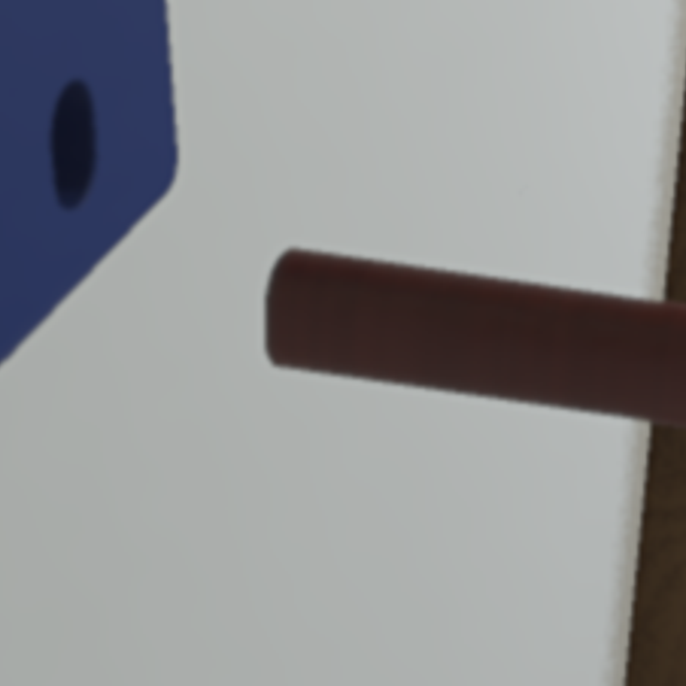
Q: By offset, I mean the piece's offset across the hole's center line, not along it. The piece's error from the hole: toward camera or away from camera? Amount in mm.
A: Away from camera, 3.2 mm.
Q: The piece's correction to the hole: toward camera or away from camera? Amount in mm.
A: Toward camera, 3.2 mm.
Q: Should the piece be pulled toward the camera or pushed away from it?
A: pulled
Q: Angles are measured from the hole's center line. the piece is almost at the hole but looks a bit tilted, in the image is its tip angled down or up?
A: its tip is angled up.
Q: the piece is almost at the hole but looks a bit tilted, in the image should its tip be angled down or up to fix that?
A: its tip should be angled down.
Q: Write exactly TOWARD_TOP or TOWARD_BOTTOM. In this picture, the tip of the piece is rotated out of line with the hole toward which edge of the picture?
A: TOWARD_TOP
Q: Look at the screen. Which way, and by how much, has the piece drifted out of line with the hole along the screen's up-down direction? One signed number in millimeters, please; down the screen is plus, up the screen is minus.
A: +9.7 mm
